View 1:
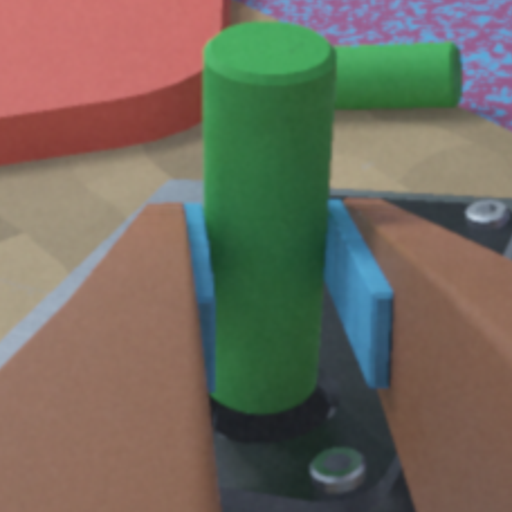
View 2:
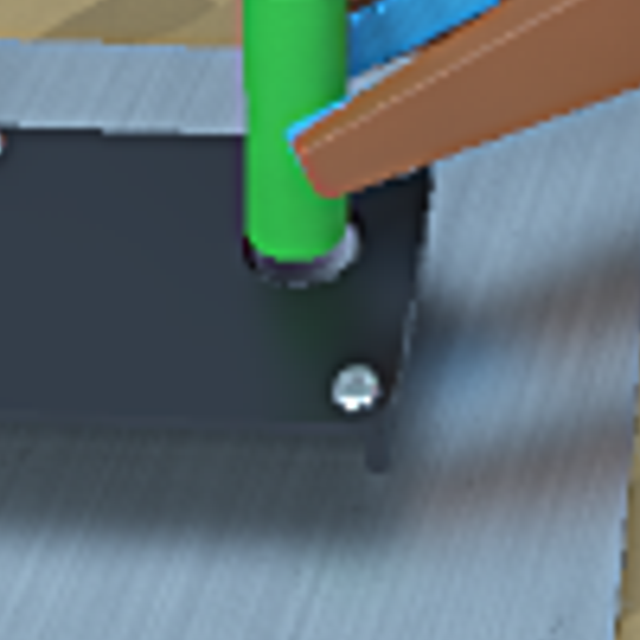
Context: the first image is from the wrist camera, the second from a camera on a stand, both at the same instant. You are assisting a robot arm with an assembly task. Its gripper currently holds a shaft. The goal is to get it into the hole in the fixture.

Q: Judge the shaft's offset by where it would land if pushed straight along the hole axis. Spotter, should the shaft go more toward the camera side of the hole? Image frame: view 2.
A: No
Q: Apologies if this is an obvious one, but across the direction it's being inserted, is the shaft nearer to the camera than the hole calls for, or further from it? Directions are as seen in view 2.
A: nearer
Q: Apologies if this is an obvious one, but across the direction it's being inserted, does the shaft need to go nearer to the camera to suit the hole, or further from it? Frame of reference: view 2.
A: further
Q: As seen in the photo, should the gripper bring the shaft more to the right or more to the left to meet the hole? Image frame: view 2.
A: It should bring it more to the right.
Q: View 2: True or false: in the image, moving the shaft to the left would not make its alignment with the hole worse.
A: False
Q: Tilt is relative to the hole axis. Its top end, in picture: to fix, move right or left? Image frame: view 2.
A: left
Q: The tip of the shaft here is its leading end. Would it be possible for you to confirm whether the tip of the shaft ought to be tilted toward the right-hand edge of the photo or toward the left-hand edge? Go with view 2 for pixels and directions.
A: It ought to be tilted toward the right-hand edge.
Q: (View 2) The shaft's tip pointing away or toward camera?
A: toward
